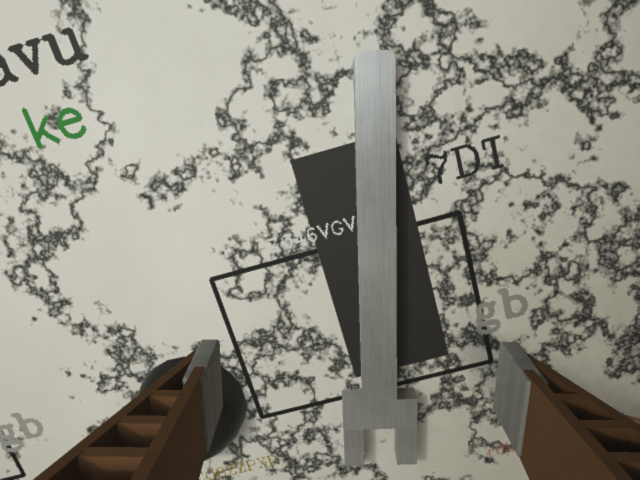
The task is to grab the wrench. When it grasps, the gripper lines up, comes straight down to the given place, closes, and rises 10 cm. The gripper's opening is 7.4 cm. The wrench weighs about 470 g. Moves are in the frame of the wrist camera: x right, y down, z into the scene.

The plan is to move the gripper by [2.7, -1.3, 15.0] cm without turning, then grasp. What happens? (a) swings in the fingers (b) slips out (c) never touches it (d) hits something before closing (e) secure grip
e

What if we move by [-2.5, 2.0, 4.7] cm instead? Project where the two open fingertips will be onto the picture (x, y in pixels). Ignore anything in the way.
[176, 394] and [382, 396]

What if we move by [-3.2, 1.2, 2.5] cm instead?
[135, 391] and [368, 393]

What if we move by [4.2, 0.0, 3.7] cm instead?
[365, 345] and [582, 347]

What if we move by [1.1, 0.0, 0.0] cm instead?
[263, 373] and [538, 375]

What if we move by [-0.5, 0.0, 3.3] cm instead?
[224, 348] and [447, 350]

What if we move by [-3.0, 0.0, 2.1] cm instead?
[136, 356] and [375, 358]
